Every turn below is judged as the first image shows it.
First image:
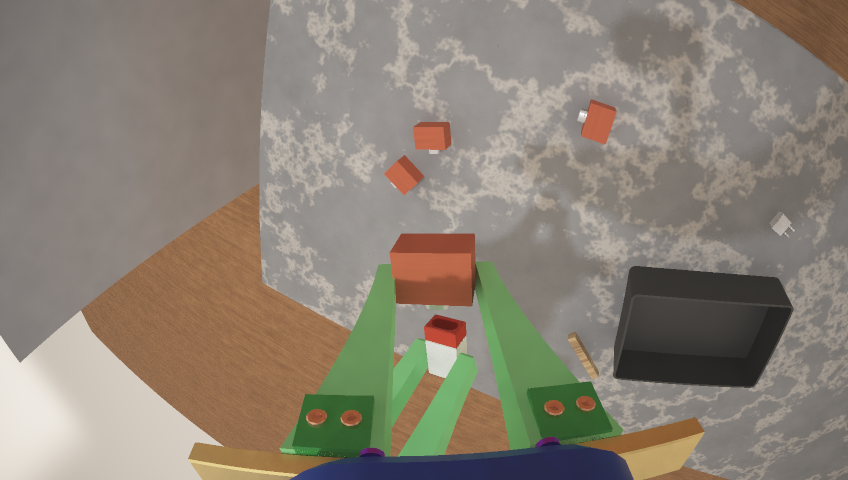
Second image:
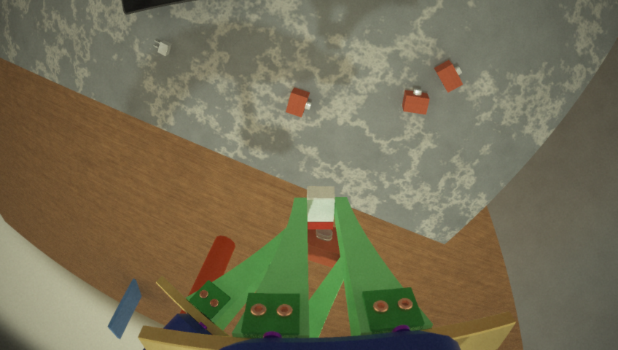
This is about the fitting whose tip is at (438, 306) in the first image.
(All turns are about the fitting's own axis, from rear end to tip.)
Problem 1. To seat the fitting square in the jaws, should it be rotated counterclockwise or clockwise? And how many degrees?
counterclockwise, 12.6°
